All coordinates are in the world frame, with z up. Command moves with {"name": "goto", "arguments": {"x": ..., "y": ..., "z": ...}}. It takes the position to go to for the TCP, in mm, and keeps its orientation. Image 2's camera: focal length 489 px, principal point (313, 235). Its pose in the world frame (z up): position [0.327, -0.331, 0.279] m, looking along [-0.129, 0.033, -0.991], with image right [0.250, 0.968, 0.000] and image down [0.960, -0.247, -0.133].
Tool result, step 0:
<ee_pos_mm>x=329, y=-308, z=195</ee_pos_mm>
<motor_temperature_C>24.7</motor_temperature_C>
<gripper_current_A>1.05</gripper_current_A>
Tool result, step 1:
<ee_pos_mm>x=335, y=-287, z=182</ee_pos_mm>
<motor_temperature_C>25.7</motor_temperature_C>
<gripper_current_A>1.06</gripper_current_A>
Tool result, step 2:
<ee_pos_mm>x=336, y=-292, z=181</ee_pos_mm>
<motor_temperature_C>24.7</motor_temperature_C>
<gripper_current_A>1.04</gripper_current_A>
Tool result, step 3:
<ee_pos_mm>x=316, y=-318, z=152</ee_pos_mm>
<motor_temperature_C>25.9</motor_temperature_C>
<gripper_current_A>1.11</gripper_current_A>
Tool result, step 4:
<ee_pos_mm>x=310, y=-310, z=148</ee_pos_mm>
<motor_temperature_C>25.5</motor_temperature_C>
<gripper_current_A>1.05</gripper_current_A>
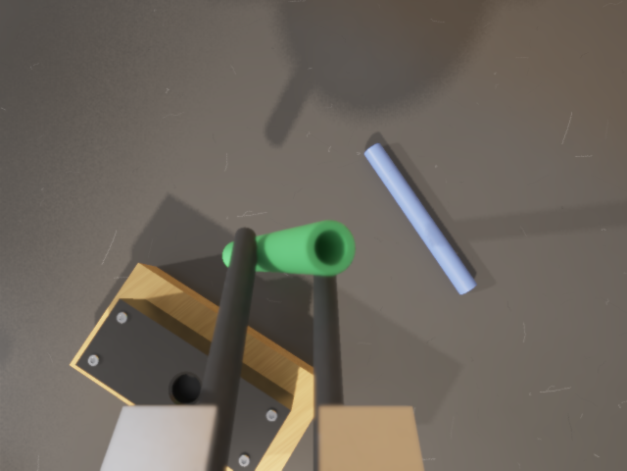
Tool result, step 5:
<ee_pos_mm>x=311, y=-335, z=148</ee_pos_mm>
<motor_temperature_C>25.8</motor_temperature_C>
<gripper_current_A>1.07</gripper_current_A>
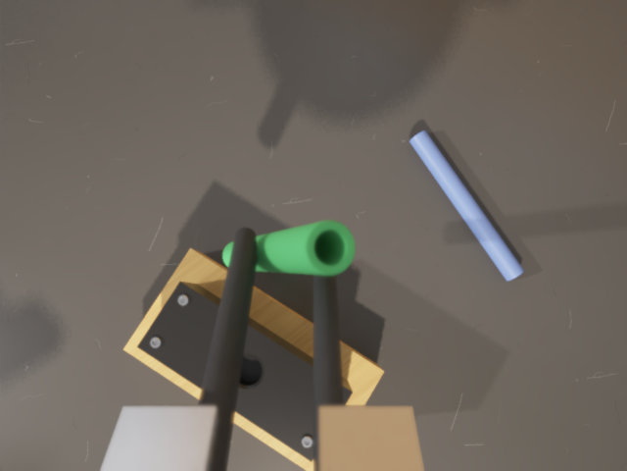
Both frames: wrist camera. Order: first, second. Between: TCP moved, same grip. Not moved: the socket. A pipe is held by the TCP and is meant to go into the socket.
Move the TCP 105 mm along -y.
{"name": "goto", "arguments": {"x": 311, "y": -440, "z": 148}}
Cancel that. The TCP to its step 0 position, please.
{"name": "goto", "arguments": {"x": 329, "y": -308, "z": 195}}
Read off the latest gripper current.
1.07 A
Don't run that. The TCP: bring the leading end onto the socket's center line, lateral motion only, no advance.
{"name": "goto", "arguments": {"x": 355, "y": -343, "z": 148}}
